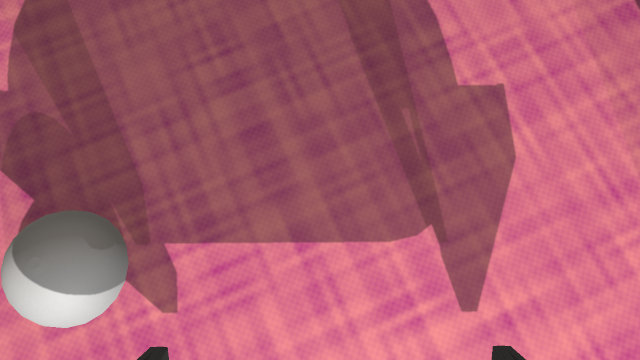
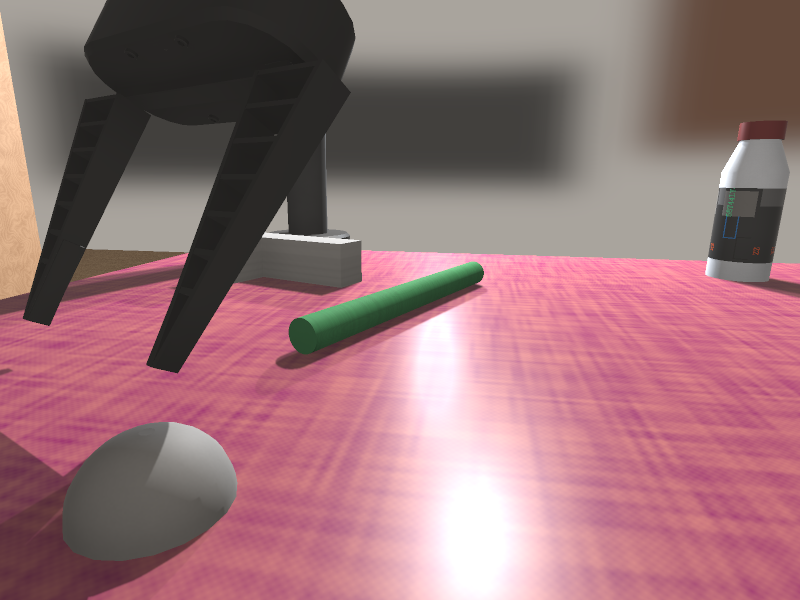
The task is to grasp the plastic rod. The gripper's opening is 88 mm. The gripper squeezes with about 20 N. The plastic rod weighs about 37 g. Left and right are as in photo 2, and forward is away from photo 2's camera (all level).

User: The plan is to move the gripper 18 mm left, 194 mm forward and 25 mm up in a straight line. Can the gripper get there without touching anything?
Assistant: Yes.
